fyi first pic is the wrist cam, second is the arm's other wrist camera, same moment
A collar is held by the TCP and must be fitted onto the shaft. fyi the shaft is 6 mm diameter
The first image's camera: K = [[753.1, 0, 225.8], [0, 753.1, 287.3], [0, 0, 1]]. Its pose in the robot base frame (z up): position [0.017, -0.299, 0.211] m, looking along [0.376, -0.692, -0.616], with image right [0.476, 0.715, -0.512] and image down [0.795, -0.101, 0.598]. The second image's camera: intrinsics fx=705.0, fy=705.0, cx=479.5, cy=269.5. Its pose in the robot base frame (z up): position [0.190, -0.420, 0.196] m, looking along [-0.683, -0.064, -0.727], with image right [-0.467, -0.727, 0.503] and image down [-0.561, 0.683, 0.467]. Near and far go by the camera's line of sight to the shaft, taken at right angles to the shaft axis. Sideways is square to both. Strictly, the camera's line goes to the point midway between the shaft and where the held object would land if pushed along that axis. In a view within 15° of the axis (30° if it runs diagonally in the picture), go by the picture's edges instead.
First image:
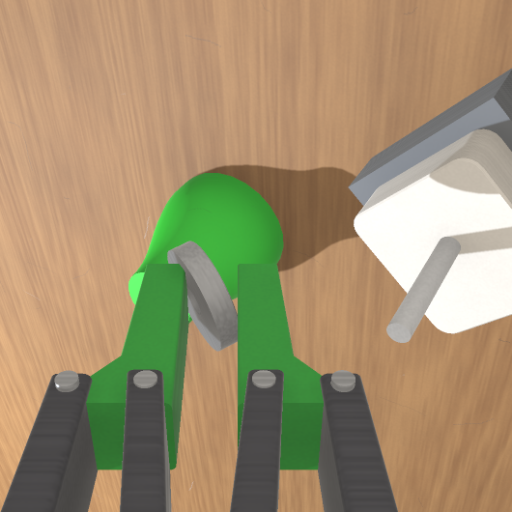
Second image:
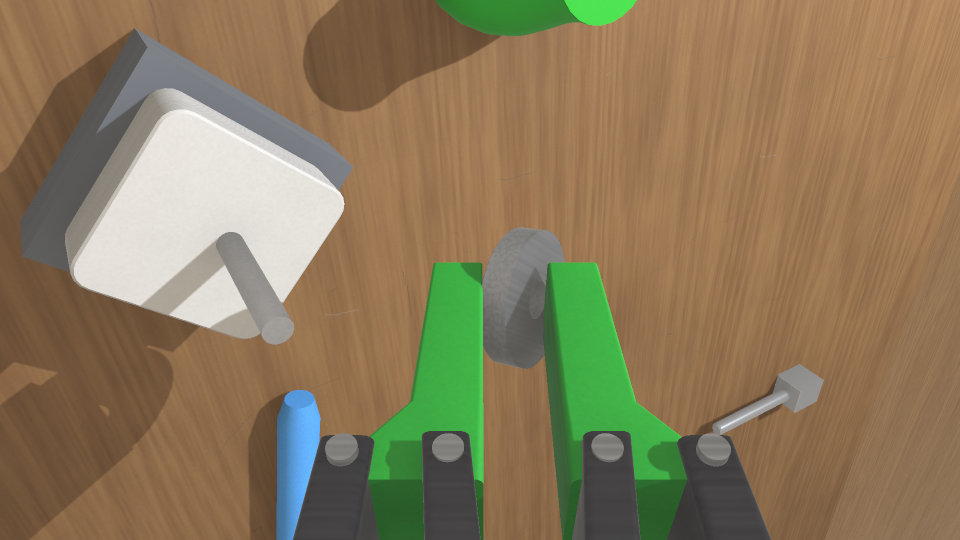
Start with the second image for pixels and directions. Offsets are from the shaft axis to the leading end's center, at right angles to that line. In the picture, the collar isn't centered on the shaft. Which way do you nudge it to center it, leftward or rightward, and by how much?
Leftward, 38.9 mm

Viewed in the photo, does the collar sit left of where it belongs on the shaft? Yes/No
No

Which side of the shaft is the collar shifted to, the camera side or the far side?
The far side, 21.7 mm.

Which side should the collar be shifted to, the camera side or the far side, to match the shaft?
The camera side, 21.7 mm.

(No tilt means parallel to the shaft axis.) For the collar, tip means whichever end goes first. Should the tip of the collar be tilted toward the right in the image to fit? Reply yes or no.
yes

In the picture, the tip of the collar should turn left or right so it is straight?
right
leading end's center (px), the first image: (214, 290)
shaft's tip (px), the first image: (398, 333)
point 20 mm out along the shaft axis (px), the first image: (364, 391)
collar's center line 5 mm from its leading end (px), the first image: (196, 299)
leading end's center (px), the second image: (511, 295)
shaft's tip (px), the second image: (278, 330)
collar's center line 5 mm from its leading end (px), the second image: (534, 299)
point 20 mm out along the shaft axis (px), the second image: (314, 395)
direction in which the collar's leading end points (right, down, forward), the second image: [-0.87, -0.14, 0.48]
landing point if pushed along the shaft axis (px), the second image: (485, 270)
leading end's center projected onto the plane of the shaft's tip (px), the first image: (235, 266)
